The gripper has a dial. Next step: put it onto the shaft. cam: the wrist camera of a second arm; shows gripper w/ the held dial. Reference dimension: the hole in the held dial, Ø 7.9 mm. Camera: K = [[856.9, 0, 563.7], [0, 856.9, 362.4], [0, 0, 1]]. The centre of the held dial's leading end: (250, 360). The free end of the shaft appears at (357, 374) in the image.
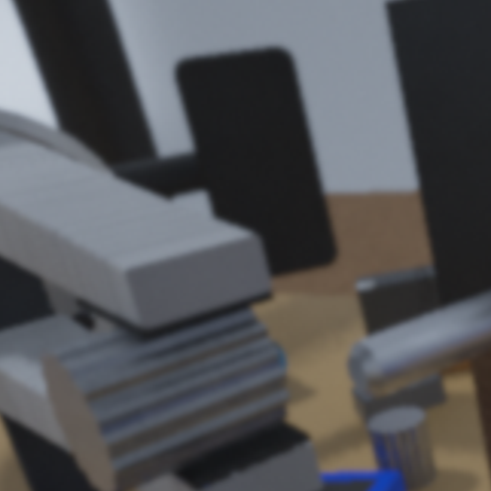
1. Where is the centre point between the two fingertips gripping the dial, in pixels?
(234, 390)
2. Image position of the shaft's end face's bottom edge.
(364, 391)
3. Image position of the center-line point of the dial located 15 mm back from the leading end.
(122, 408)
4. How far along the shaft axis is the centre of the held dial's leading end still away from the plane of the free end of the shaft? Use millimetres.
11 mm
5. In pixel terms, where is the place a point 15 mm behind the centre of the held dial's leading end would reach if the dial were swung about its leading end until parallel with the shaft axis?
(120, 407)
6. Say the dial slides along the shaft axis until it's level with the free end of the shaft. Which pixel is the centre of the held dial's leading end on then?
(330, 331)
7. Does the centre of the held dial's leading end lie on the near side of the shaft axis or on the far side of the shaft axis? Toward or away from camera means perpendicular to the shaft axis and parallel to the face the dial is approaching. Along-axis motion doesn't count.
Far side
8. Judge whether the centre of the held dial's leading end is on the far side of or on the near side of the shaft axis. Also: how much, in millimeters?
Far side, 2 mm
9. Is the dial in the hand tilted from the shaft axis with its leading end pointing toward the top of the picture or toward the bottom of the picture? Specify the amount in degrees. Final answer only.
Up, 1°
